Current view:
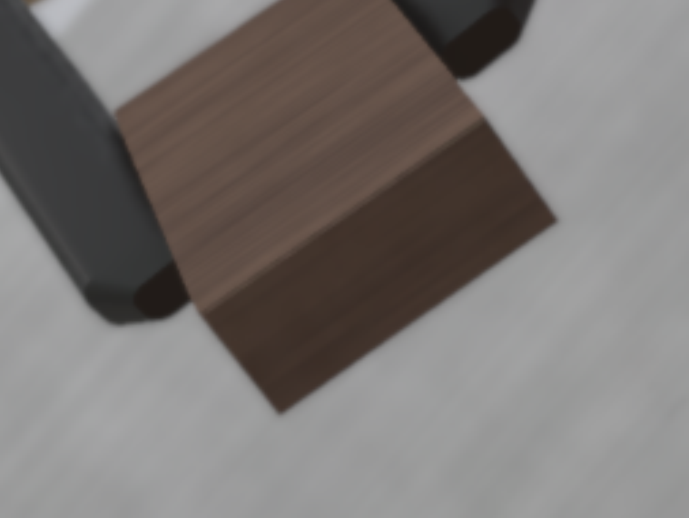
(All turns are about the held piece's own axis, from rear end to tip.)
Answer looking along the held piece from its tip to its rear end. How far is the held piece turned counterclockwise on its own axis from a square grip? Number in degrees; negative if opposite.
-4
